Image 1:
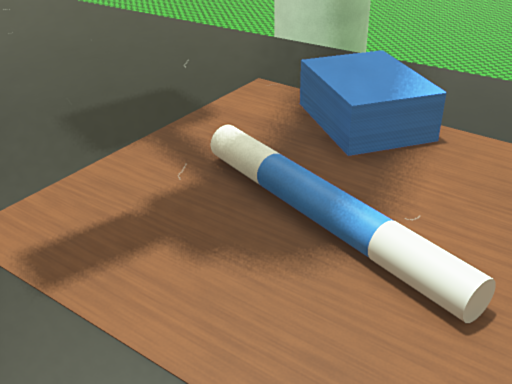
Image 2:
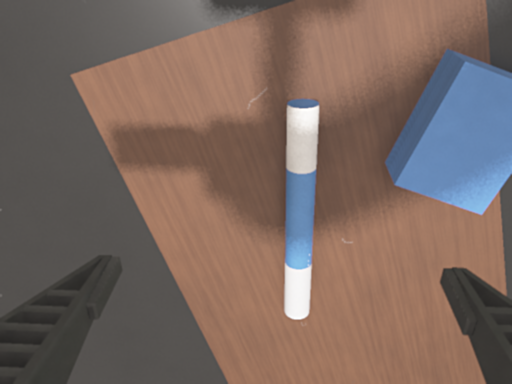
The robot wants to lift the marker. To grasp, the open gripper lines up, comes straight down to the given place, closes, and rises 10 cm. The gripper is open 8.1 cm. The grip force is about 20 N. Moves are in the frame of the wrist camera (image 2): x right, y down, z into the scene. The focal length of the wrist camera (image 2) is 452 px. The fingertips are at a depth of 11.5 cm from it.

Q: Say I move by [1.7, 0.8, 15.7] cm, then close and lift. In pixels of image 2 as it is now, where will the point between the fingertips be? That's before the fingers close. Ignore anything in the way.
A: [294, 237]

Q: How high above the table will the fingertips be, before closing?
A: 0.5 cm

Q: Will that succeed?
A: Yes

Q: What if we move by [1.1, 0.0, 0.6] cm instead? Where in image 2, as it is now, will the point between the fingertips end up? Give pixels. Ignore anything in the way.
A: [317, 264]

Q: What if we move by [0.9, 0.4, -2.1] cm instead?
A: [327, 306]
